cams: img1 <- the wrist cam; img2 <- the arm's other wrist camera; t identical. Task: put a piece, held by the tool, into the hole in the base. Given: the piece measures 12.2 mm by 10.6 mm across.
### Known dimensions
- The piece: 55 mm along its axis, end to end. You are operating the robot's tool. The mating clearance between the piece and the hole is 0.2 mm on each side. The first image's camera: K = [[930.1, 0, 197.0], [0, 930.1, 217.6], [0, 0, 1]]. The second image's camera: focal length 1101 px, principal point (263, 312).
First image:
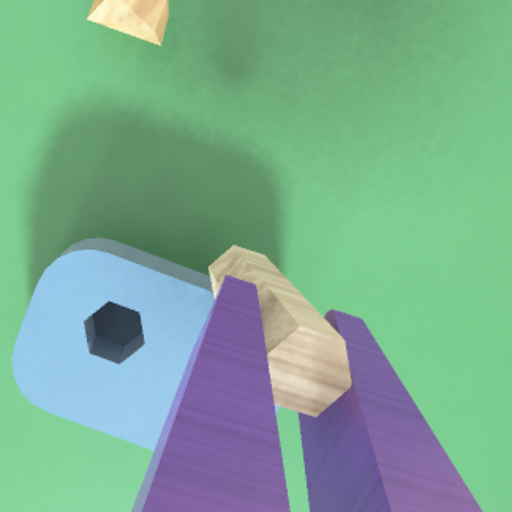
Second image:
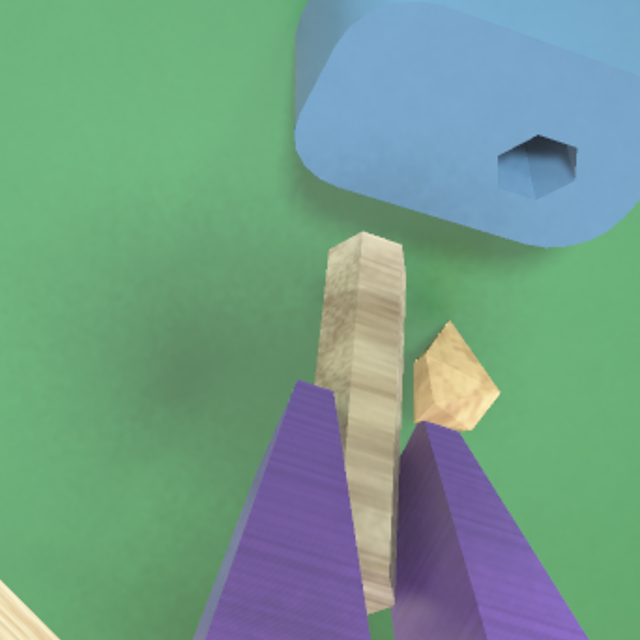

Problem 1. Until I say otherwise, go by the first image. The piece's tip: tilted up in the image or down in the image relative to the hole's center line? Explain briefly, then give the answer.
Tip at (239, 277)
50 mm back along its center line: (300, 360)
If it were straight, that would be at (266, 331)
The difference has a component of 30.2 px down in the image
At about 7.6 px/mm, that's 30.2 / 7.6 = 4.0 mm
Its back end leans asin(4.0 / 50) = 5° that way, so its tip points up in the image
=> up
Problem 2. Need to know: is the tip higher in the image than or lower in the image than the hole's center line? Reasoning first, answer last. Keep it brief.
Tip at (239, 277), hole at (114, 332)
Gap along the axis ≈ 7.9 mm
Pushed straight in, it lands at (236, 271)
Its miss has a component of 61.1 px up in the image
Scale that way ≈ 5.16 px/mm
Offset = 61.1 / 5.16 = 11.8 mm
=> higher
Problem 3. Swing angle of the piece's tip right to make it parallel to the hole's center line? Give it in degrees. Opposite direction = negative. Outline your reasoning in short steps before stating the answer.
Tip at (239, 277)
50 mm back along its center line: (300, 360)
If it were straight, that would be at (266, 331)
The difference has a component of 34.3 px right
At about 7.68 px/mm, that's 34.3 / 7.68 = 4.5 mm
Its back end leans asin(4.5 / 50) = 5° that way, so its tip points left
=> 5
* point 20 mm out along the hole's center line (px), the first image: (106, 356)
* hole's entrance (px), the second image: (536, 168)
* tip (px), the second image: (367, 262)
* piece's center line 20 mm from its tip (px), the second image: (360, 363)
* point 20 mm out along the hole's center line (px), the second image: (557, 271)
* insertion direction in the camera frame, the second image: [0.02, -0.76, 0.65]
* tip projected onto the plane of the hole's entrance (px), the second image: (365, 224)
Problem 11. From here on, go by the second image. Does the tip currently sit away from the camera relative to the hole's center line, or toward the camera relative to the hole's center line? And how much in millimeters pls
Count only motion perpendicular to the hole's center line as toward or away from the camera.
6.6 mm away
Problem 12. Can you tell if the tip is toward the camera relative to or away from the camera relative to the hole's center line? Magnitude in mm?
6.6 mm away
